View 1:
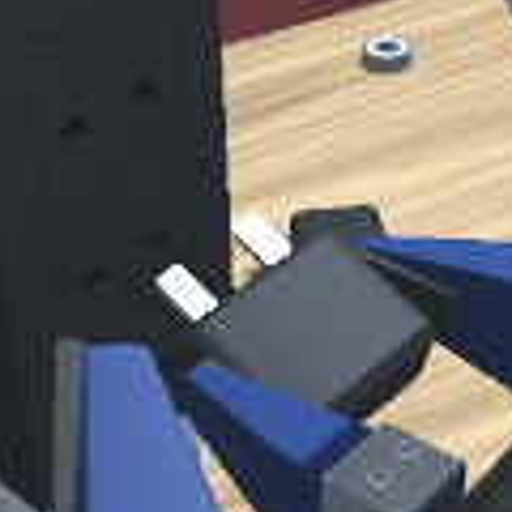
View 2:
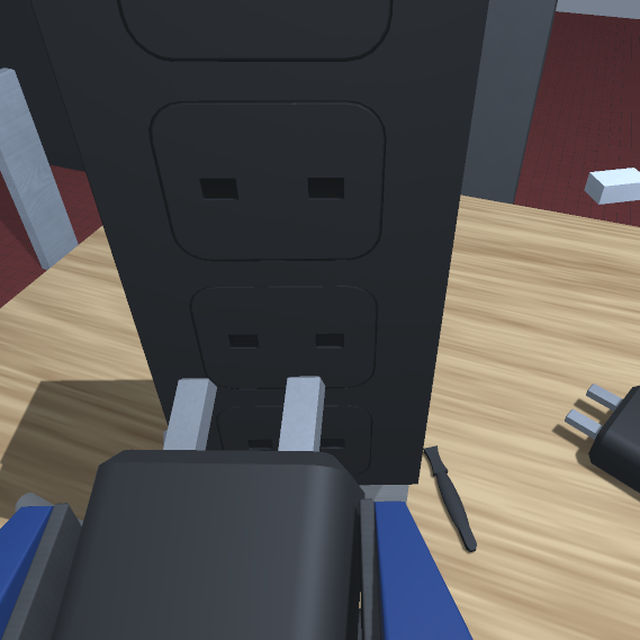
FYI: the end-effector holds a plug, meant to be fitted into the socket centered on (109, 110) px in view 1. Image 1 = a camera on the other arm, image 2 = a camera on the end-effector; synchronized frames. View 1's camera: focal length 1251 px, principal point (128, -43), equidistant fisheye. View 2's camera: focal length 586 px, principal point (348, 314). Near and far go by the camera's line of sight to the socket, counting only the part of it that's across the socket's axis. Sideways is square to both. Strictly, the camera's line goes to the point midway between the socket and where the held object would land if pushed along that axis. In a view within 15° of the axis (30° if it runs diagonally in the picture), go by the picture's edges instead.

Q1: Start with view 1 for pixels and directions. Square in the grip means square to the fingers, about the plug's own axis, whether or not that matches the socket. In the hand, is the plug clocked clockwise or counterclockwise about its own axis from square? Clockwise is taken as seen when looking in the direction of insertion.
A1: counterclockwise
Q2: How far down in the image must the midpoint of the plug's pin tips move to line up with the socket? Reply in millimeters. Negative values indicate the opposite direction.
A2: -19
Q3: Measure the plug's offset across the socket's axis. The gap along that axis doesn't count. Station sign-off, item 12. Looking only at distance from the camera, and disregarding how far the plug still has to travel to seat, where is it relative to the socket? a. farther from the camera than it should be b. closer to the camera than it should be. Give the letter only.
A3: a
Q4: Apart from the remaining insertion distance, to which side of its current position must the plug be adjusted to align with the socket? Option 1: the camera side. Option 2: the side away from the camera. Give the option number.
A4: 1
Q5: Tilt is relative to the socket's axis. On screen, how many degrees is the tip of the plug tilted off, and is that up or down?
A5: 17°, up
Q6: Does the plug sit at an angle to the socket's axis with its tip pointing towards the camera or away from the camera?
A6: towards
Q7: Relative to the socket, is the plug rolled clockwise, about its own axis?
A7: no
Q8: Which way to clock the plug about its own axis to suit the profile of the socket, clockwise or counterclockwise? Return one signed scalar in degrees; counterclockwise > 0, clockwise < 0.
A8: -11
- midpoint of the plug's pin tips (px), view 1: (204, 248)
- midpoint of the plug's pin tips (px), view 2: (251, 380)
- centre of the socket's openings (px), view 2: (272, 189)
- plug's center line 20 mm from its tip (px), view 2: (234, 486)
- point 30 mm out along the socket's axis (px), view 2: (258, 279)
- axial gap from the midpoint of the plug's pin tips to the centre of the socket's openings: 32 mm
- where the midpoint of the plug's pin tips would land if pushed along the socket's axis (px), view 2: (266, 277)
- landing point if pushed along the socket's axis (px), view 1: (107, 197)
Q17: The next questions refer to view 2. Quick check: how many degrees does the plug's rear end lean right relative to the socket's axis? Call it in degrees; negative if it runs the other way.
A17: -1
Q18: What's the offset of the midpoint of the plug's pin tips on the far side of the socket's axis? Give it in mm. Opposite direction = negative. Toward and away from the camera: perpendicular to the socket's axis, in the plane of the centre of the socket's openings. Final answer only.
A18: 23
